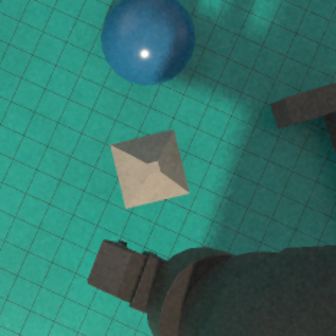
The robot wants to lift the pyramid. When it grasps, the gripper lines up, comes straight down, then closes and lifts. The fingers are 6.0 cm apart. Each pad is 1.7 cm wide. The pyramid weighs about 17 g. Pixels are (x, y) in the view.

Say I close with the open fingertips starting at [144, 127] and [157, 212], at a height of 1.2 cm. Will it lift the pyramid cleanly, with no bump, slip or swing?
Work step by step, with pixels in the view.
Way in: clear.
The fingers overlap it by 1.0 cm from their tips.
They meet a corner or a slope.
That's too steep for friction to hold.
Answer: No
